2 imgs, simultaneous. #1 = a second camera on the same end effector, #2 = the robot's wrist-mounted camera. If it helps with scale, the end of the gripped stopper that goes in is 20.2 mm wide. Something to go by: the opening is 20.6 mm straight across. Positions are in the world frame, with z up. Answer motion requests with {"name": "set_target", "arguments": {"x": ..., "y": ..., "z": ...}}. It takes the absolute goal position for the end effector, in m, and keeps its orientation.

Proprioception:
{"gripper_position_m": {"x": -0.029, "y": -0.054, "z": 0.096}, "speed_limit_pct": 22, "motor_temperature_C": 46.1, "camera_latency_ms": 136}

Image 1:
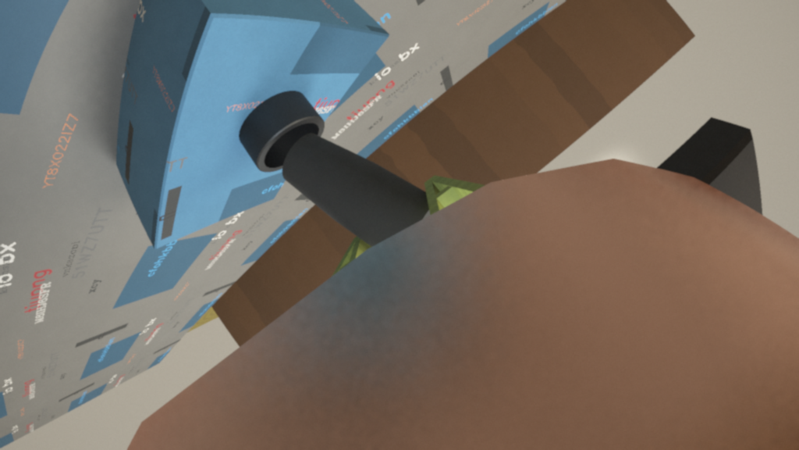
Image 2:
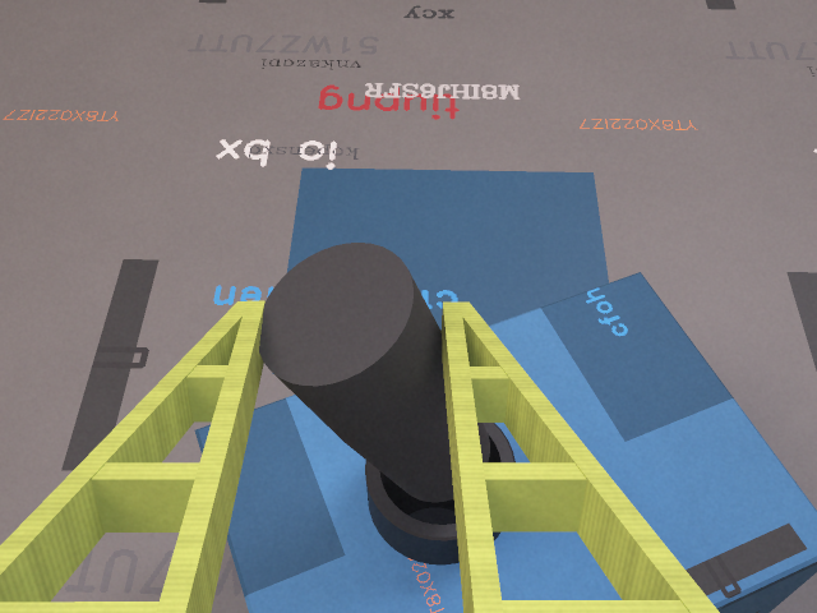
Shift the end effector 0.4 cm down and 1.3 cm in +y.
{"name": "set_target", "arguments": {"x": -0.029, "y": -0.041, "z": 0.092}}
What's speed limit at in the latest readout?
22%
